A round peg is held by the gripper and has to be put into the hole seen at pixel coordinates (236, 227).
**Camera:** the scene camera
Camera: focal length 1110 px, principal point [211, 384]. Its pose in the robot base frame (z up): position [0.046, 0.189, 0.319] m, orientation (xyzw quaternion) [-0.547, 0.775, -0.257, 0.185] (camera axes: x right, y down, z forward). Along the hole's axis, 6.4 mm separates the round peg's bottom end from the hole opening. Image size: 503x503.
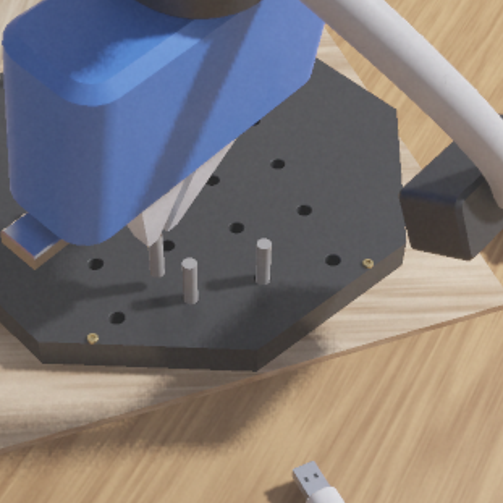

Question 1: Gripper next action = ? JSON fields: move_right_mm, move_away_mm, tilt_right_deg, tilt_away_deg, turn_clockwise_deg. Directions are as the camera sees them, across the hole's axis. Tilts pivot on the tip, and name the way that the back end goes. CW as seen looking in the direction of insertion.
{"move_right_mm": 29.7, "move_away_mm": 28.3, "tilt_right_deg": 0, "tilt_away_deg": 0, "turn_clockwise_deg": 0}
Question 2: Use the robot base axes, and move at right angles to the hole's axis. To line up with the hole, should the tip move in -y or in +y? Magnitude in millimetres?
-y, 37.1 mm
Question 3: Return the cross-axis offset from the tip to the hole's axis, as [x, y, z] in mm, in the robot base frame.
[17.7, -37.1, 0.0]
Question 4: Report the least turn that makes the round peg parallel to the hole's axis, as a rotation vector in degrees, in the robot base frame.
[0, 0, 0]
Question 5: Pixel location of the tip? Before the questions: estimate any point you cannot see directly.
[157, 272]
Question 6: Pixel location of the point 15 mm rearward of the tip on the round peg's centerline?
[155, 243]
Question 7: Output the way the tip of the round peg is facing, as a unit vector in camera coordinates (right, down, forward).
[0.01, 0.60, 0.80]
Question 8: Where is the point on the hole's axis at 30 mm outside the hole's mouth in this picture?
[237, 168]
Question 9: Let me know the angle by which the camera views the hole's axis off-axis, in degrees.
45.0°
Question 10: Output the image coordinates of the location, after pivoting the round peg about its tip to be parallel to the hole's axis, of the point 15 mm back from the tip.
[155, 243]
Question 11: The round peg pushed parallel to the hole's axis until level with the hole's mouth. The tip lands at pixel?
[158, 284]
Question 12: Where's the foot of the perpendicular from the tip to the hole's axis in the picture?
[236, 215]
